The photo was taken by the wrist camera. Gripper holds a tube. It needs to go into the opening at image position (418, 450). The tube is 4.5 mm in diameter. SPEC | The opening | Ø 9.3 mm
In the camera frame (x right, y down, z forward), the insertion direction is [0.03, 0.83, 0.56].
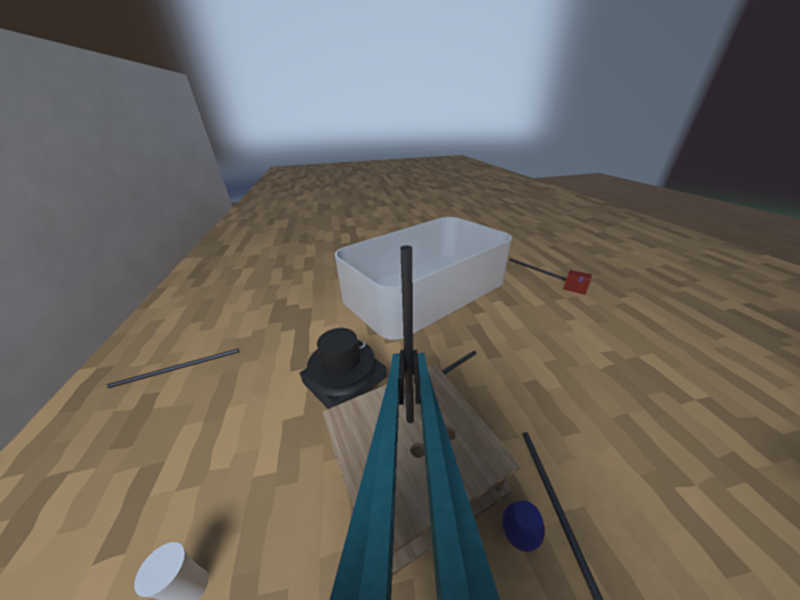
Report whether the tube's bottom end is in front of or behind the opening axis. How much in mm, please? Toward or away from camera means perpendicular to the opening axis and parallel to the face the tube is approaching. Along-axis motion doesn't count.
6.5 mm behind
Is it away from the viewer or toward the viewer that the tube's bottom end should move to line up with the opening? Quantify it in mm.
6.5 mm toward
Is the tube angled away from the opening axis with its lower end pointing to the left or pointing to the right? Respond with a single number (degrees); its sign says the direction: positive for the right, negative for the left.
0
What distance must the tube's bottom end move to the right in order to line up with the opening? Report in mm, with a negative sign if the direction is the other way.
+4.4
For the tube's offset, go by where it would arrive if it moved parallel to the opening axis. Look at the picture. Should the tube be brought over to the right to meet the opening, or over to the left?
right
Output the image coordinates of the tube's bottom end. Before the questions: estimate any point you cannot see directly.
[410, 420]
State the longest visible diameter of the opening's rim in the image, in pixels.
16
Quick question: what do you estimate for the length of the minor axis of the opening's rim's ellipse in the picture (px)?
15
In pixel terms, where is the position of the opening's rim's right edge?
[425, 450]
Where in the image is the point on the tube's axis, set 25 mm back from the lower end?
[409, 391]
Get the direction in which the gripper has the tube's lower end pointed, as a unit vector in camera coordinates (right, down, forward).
[0.03, 0.83, 0.56]
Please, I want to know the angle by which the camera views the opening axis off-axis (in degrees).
29
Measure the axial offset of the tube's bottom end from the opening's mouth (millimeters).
19.8
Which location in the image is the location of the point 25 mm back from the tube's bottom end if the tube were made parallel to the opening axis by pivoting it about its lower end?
[409, 391]
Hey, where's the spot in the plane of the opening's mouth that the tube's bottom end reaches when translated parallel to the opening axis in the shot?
[410, 439]
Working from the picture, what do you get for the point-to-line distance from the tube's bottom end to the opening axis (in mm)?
7.9
